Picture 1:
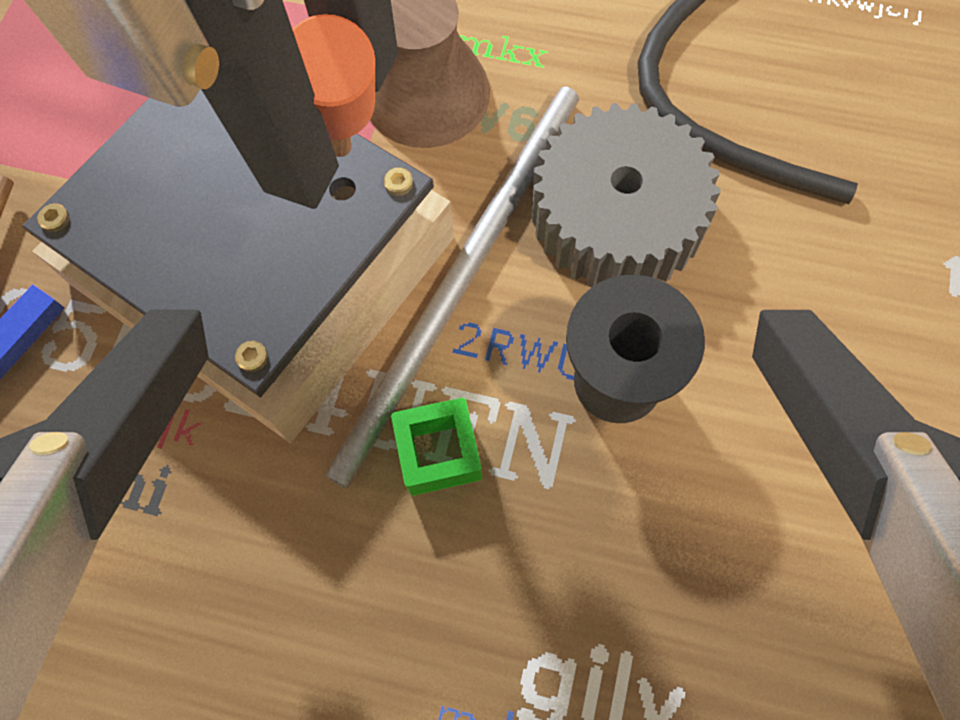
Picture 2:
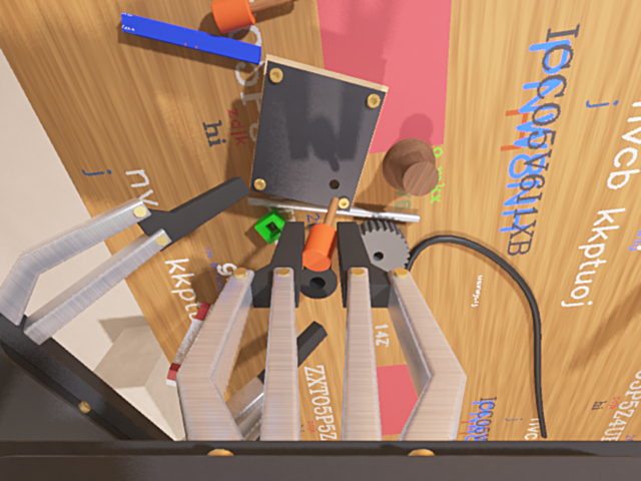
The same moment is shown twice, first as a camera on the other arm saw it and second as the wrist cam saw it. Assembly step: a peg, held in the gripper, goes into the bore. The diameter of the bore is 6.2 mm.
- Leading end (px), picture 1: (340, 145)
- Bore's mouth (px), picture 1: (342, 188)
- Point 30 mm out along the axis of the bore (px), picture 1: (314, 104)
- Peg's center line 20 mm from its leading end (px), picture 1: (335, 113)
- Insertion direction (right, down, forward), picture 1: [0.03, 0.35, 0.94]
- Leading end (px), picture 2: (335, 201)
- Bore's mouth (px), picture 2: (334, 184)
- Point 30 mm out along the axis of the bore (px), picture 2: (336, 204)
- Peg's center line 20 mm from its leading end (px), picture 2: (327, 224)
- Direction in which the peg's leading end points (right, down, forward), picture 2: [0.23, -0.68, 0.70]
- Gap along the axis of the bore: 18.2 mm
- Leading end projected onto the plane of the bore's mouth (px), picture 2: (334, 189)
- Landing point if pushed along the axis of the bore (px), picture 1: (354, 193)

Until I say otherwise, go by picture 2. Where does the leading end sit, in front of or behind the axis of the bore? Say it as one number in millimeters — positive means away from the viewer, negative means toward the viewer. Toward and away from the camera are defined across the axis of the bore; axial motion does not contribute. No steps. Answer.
3.1

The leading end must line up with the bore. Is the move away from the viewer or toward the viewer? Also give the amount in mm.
3.1 mm toward

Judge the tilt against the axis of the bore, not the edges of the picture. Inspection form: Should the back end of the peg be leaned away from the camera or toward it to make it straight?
The back end should be leaned 13.4° toward the camera.

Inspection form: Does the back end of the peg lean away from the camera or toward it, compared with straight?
The back end leans 13.4° away from the camera.

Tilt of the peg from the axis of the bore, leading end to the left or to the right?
Right

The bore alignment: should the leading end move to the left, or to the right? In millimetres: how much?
0.5 mm right
